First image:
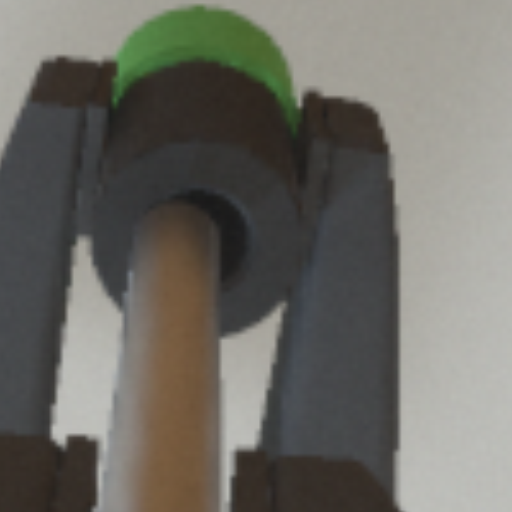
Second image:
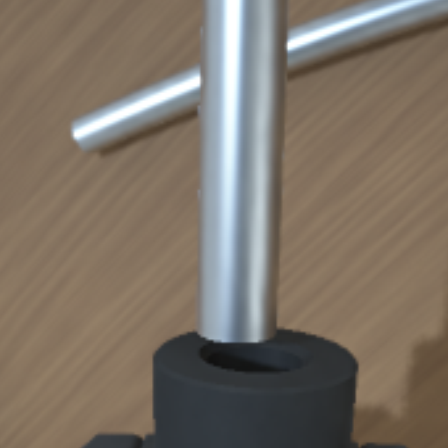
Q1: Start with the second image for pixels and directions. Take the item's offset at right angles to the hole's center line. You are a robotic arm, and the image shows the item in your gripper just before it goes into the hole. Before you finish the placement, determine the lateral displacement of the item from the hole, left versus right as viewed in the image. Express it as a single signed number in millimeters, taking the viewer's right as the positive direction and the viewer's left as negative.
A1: -2 mm
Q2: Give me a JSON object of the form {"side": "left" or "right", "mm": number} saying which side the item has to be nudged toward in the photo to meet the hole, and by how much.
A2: {"side": "right", "mm": 2}
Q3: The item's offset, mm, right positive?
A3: -2 mm
